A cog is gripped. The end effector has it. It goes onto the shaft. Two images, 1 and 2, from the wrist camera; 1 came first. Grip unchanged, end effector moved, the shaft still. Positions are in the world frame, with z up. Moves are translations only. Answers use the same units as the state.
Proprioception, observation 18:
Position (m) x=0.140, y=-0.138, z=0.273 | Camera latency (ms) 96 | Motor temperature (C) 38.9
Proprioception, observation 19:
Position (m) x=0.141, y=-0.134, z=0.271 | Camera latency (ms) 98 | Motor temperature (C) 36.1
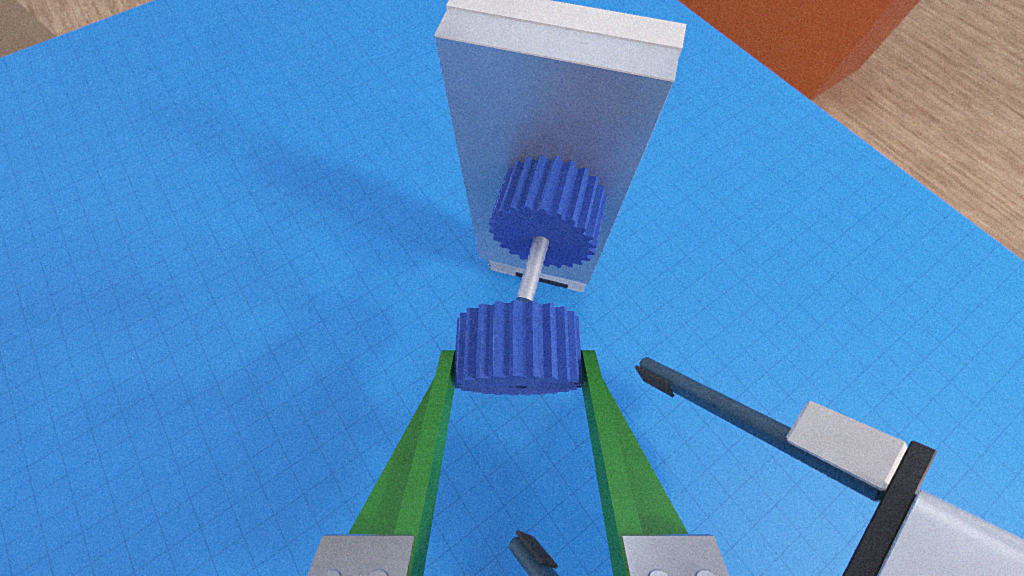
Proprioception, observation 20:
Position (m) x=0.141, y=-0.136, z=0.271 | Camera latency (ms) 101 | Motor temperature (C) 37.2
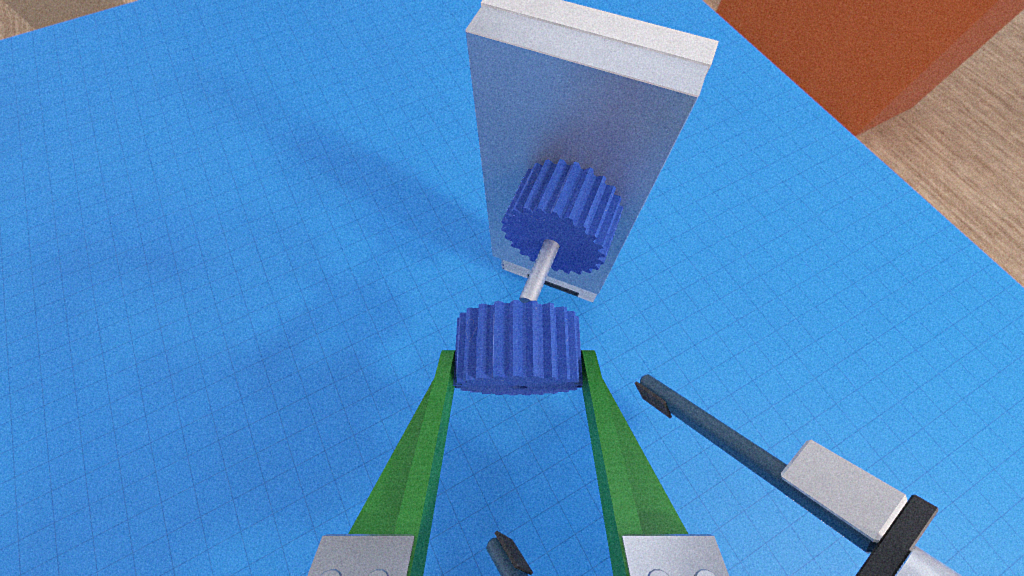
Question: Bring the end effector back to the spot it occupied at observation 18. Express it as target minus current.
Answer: x=-0.001, y=-0.002, z=0.002
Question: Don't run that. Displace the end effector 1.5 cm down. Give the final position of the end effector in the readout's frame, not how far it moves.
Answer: x=0.141, y=-0.136, z=0.256
